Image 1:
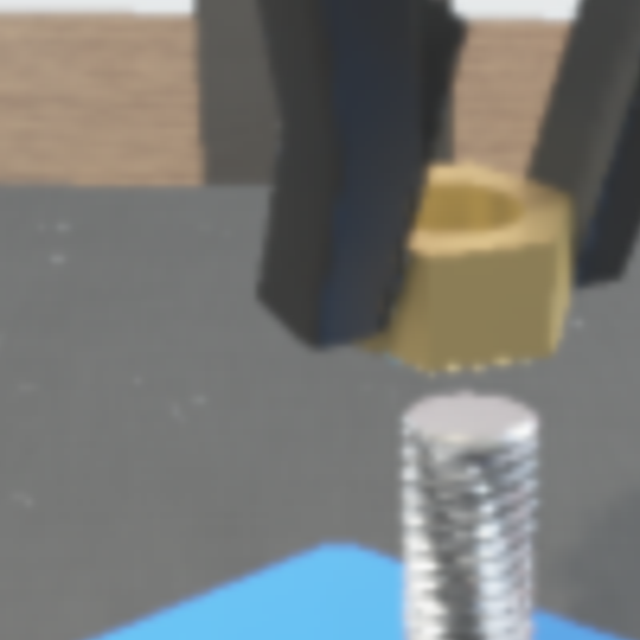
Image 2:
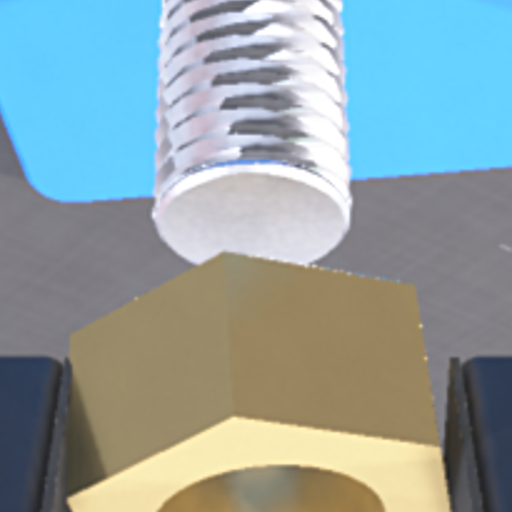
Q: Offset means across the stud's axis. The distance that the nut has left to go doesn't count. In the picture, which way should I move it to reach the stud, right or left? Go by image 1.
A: right
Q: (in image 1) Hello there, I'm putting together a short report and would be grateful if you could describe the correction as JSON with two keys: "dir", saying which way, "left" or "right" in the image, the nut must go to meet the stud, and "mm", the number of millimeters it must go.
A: {"dir": "right", "mm": 2.4}
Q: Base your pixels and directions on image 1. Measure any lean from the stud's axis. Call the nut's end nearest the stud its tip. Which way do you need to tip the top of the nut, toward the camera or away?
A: away
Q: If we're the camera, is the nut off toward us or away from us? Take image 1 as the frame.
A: away from us
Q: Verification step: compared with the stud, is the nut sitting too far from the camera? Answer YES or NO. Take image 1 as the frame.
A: YES
